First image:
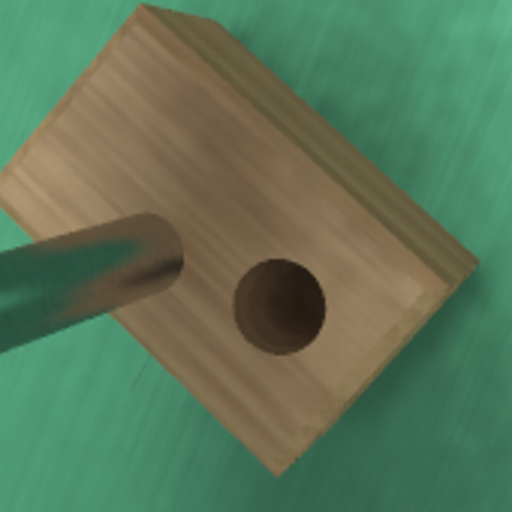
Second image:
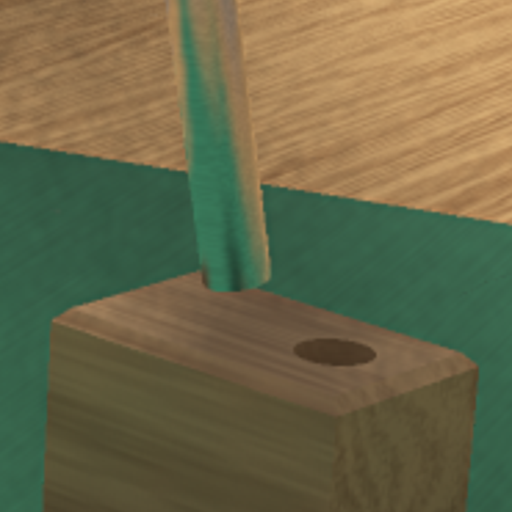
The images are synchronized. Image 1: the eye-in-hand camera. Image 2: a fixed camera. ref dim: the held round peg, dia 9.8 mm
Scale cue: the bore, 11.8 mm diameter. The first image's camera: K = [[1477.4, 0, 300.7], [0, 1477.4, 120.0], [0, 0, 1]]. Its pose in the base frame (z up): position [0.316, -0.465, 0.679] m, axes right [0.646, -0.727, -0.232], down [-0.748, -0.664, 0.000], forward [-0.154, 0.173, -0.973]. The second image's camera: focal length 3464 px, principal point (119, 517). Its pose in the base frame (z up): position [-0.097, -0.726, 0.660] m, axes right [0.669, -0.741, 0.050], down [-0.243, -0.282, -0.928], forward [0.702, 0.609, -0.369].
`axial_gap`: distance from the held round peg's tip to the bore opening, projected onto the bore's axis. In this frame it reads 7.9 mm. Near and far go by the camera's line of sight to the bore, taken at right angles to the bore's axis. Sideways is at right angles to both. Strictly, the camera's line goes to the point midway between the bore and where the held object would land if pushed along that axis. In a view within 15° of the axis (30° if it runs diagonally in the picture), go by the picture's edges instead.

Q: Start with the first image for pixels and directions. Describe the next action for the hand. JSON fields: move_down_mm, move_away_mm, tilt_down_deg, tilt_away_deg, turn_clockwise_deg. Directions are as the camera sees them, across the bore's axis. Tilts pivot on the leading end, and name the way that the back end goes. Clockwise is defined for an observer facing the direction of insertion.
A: {"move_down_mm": 11.5, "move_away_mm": -10.7, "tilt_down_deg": -1, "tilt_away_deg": -11, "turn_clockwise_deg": 0}
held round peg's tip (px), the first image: (148, 253)
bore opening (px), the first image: (279, 306)
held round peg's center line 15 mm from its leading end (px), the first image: (80, 275)
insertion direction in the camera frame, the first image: [0.23, 0.00, 0.97]
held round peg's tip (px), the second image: (236, 278)
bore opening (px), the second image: (334, 352)
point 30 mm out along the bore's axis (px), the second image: (350, 145)
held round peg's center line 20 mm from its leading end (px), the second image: (219, 146)
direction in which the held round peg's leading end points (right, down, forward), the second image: [0.13, 0.89, 0.44]
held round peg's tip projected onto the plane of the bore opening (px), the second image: (233, 331)
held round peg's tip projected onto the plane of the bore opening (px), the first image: (169, 247)
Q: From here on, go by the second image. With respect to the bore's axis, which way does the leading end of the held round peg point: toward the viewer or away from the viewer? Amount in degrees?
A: 5° away
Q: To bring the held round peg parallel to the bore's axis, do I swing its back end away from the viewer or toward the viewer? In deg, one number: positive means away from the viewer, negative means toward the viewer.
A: 5
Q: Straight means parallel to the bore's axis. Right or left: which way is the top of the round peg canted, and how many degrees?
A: Left, 10 degrees
